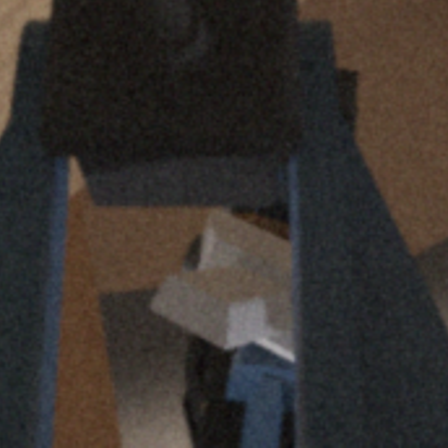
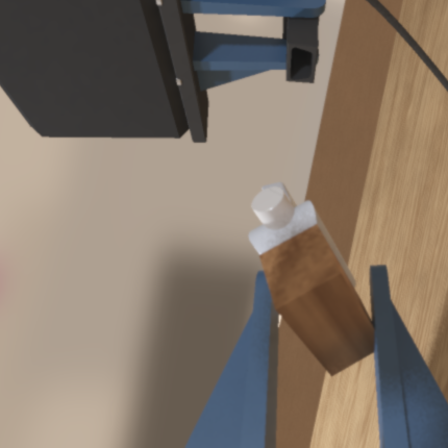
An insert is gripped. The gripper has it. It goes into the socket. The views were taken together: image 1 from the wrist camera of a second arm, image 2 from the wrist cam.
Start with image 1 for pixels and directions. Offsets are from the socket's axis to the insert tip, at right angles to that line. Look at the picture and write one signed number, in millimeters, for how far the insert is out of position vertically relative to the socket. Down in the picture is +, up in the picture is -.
+6.0 mm
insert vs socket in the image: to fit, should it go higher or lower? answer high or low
high
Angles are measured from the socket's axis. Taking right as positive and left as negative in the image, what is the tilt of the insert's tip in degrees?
-26.8°
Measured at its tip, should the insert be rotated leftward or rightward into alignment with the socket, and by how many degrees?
Rightward, 26.8°
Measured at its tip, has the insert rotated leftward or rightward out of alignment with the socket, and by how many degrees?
Leftward, 26.8°
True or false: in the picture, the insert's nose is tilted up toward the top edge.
False
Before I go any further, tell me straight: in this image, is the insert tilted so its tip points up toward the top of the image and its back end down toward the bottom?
No
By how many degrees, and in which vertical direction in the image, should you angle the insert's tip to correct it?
13.5° up
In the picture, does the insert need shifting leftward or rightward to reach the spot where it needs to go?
It needs shifting rightward.
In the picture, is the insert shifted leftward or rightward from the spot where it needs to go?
It's shifted leftward.
